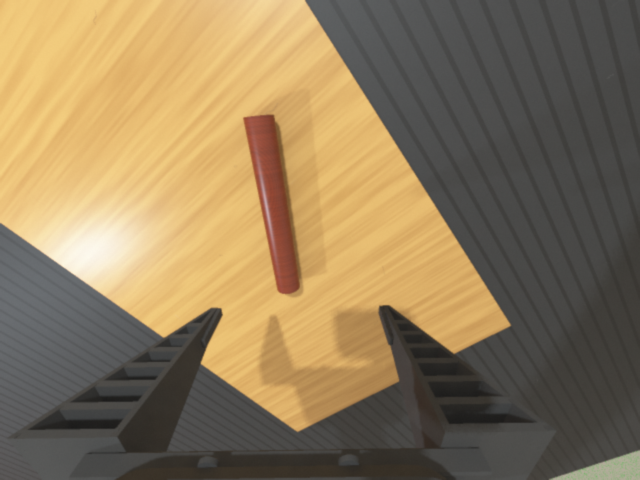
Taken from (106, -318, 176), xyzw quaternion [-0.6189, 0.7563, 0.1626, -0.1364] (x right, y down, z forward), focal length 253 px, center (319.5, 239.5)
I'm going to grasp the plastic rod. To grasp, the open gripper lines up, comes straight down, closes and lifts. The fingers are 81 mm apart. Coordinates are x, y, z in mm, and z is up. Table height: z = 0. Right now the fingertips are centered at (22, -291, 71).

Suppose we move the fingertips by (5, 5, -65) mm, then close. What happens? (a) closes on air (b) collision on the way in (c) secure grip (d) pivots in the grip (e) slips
c
